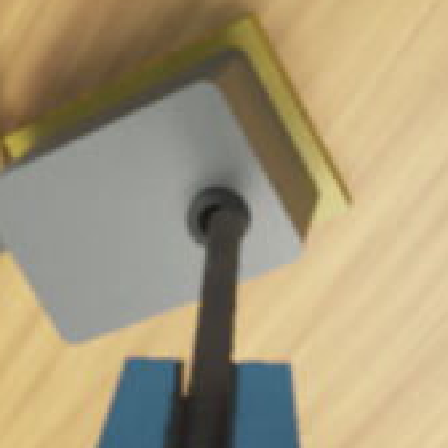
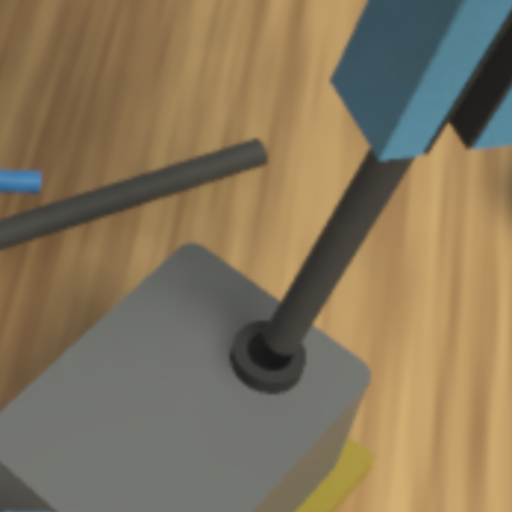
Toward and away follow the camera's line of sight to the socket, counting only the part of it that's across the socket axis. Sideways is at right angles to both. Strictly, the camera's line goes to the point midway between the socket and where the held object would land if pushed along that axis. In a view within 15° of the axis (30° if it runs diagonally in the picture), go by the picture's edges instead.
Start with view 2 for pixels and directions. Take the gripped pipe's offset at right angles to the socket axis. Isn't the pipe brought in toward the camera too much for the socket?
No
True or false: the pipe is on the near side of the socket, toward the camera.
False
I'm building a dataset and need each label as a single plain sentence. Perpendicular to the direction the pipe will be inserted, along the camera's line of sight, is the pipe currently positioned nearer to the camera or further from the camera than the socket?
It is positioned further from the camera.
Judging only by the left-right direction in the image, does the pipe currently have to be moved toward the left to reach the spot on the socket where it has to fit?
Yes
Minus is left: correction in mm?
-1 mm
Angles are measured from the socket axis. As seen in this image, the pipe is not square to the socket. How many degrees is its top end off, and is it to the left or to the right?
8 degrees, to the right
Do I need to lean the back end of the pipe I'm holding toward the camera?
Yes.
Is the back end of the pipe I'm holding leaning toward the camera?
No.
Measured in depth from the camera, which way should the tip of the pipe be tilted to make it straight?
Away from the camera
